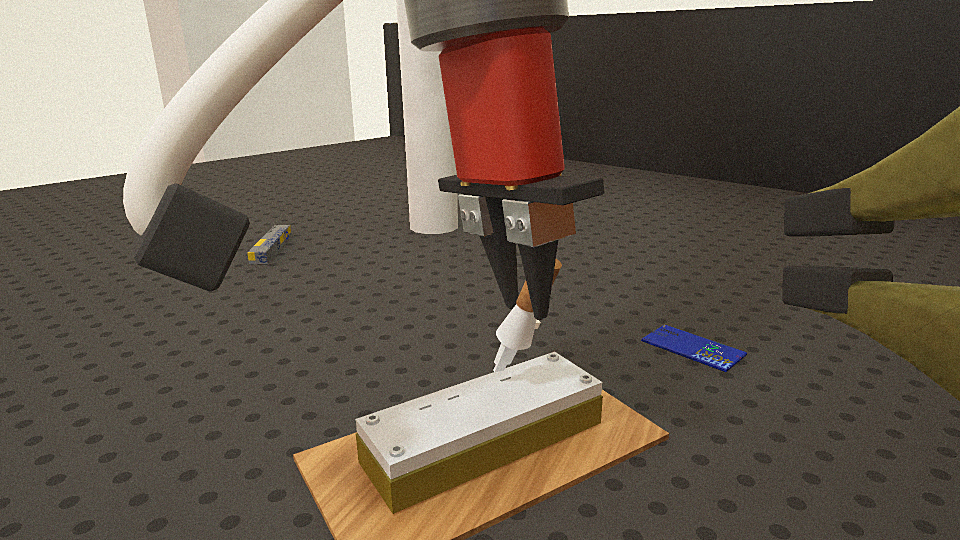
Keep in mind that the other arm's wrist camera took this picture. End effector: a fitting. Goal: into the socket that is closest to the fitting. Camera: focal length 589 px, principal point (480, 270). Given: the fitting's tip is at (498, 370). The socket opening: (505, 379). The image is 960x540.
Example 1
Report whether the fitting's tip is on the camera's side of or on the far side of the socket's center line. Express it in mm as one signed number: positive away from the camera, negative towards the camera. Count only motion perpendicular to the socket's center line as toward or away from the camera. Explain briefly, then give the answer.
Leading end at (498, 370), socket at (505, 379)
Gap along the axis ≈ 6.0 mm
Pushed straight in, it lands at (498, 381)
Its miss has a component of 2.6 px towards the camera
Scale that way ≈ 1.12 px/mm
Offset = 2.6 / 1.12 = 2.3 mm
=> -2.3
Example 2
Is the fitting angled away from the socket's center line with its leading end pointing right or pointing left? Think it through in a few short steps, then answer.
Leading end at (498, 370)
30 mm back along its center line: (521, 321)
If it were straight, that would be at (498, 312)
The difference has a component of 22.3 px right
At about 2.24 px/mm, that's 22.3 / 2.24 = 10.0 mm
Its tail end leans asin(10.0 / 30) = 19° that way, so its leading end points left
=> left
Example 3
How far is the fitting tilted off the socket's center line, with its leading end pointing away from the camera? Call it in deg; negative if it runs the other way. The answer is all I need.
+11
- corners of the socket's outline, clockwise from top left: (499, 380), (510, 376), (512, 378), (501, 381)
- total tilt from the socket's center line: 22 degrees
